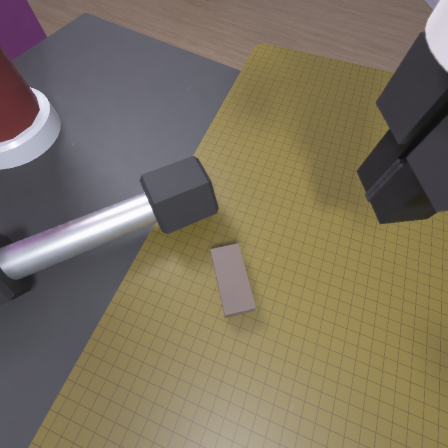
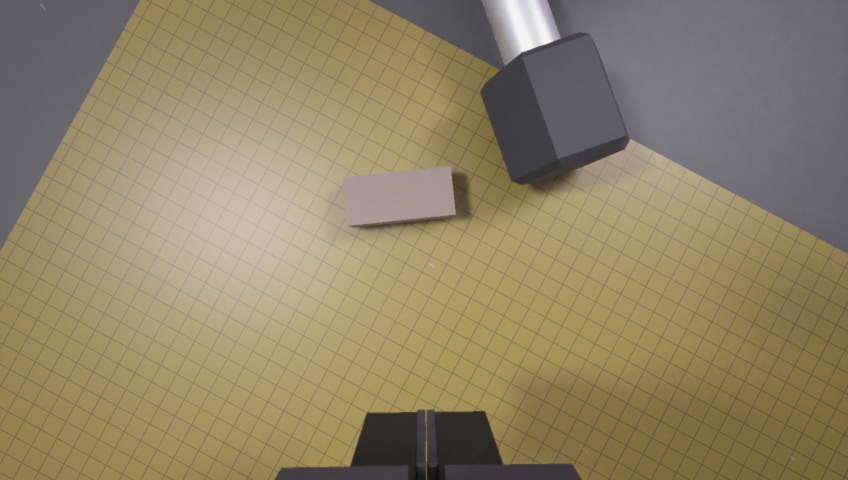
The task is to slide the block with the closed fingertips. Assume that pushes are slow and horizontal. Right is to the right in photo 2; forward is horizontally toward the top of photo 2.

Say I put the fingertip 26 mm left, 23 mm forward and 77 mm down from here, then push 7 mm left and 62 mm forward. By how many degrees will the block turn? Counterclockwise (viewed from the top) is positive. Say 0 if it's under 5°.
-60

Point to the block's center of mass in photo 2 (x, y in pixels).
[399, 197]
